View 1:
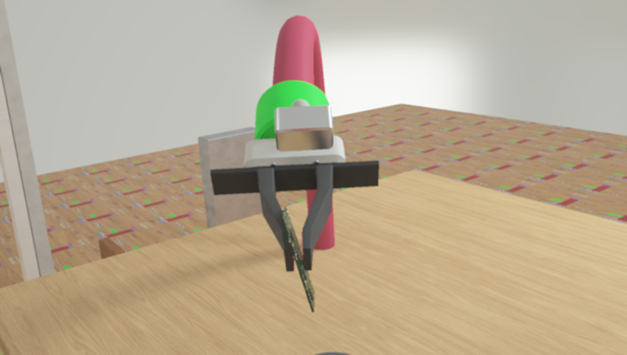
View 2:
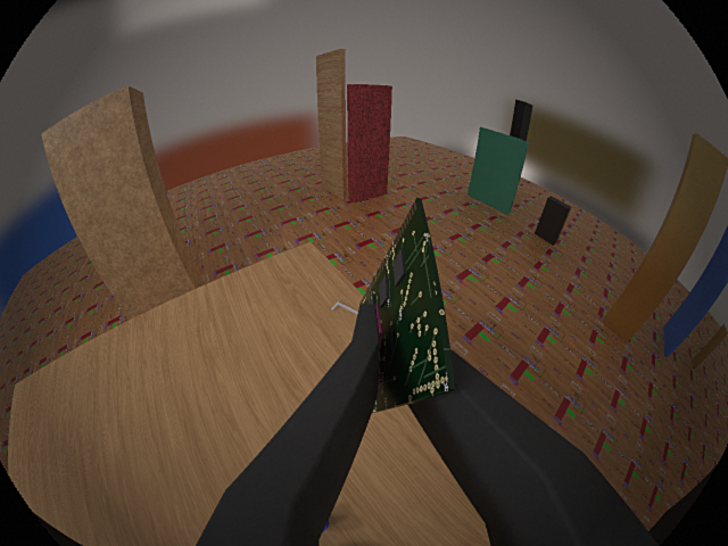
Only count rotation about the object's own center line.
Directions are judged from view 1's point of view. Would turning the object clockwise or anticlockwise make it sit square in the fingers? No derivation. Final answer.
clockwise

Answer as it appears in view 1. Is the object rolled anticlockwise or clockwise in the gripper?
anticlockwise

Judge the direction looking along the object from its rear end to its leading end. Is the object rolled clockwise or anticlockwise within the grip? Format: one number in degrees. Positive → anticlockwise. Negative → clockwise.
-15

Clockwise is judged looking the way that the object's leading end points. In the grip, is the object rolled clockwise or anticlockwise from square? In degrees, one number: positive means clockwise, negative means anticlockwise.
15

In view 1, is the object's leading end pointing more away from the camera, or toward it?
toward
